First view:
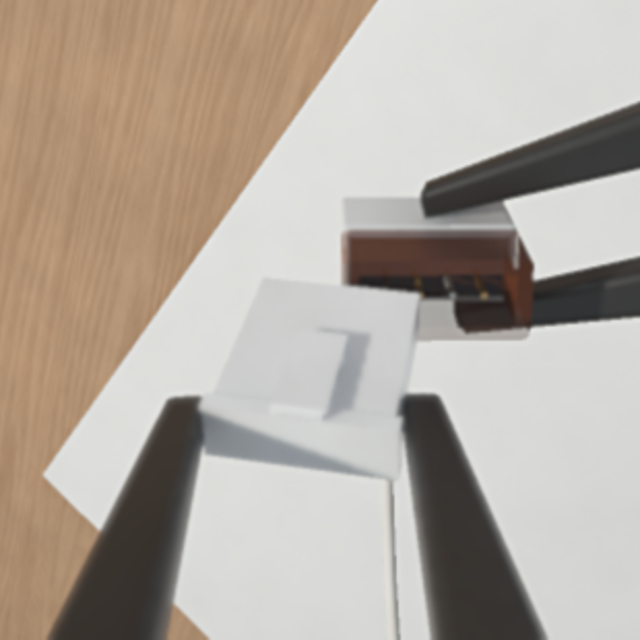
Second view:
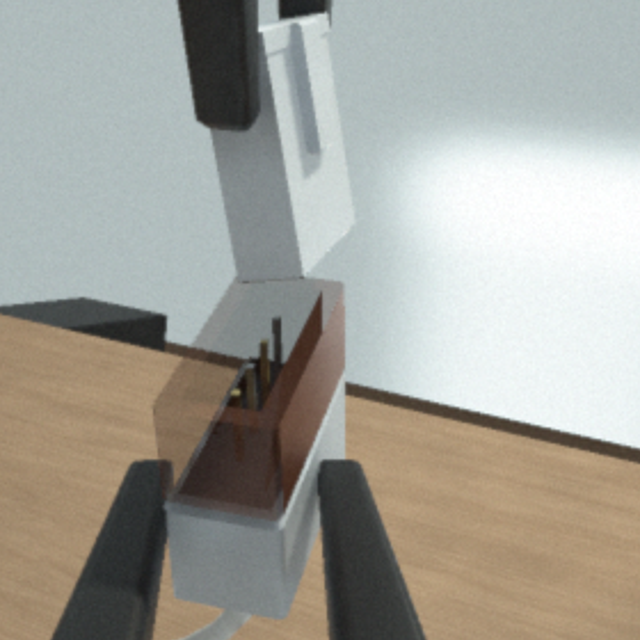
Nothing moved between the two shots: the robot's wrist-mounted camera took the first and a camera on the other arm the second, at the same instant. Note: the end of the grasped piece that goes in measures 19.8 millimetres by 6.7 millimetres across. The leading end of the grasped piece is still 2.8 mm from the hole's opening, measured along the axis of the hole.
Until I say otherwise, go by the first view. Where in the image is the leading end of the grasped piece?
(341, 305)
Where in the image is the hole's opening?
(437, 301)
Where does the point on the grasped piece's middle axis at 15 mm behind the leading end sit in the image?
(315, 388)
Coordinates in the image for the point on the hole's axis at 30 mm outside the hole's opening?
(472, 438)
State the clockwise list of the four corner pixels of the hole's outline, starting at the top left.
(358, 275), (518, 274), (514, 326), (358, 327)
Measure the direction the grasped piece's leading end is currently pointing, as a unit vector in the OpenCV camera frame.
[0.17, -0.48, 0.86]
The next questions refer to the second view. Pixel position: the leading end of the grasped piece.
(301, 252)
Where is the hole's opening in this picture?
(256, 340)
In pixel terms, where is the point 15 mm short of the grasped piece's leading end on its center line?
(277, 109)
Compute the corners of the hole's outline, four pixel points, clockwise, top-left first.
(252, 281), (321, 289), (261, 411), (180, 399)
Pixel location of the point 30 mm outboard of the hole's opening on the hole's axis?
(240, 35)
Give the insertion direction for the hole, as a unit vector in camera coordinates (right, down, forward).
[0.02, 0.88, 0.47]
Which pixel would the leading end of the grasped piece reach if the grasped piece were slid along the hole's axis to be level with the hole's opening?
(302, 275)
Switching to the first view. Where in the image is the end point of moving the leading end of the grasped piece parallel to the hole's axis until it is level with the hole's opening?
(340, 295)
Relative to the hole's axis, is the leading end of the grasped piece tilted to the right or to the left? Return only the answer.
right
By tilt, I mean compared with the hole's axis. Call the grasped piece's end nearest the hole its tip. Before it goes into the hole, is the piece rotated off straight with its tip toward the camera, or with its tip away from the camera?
It's rotated with its tip toward the camera.
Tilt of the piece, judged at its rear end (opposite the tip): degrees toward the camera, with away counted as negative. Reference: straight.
-10°
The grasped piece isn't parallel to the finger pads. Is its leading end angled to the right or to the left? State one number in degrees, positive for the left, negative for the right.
-12
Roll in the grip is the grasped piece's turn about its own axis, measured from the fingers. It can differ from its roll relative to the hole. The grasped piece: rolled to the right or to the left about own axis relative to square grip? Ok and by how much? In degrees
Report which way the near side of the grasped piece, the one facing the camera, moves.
left, 1 deg
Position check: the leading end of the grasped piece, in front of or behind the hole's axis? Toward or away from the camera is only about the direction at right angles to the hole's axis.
in front
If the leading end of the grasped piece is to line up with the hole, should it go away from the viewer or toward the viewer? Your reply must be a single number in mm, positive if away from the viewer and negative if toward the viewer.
3
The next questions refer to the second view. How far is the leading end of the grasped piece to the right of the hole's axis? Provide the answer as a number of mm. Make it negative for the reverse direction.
5
